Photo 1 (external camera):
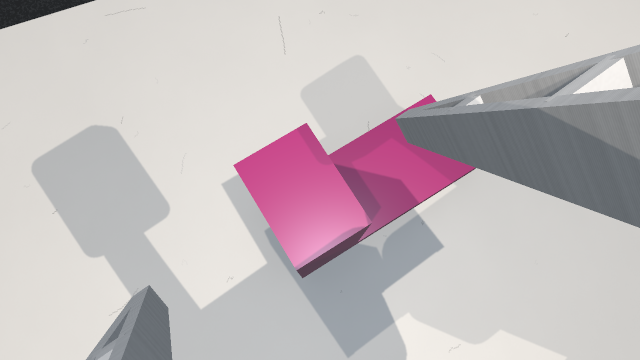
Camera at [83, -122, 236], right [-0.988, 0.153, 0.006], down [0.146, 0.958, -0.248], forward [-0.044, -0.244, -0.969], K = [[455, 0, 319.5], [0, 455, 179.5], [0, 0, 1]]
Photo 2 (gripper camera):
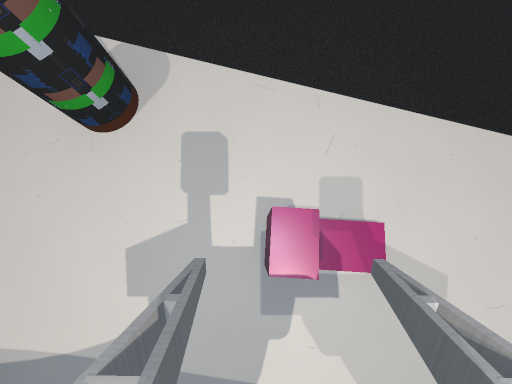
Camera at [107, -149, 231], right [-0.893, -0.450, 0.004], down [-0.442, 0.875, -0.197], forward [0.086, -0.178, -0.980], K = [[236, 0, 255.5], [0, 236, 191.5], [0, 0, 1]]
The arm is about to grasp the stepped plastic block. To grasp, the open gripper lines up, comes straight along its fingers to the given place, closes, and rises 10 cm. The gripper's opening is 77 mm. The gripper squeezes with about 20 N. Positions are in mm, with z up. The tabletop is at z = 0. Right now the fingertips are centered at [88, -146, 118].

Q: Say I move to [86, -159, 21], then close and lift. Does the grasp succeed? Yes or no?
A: Yes

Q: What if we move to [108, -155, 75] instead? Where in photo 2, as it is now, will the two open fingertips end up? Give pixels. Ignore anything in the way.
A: [199, 230] and [316, 231]

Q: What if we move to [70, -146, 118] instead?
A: [239, 283] and [407, 284]

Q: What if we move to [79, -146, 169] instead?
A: [193, 303] and [505, 305]

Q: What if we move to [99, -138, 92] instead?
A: [190, 263] and [325, 264]
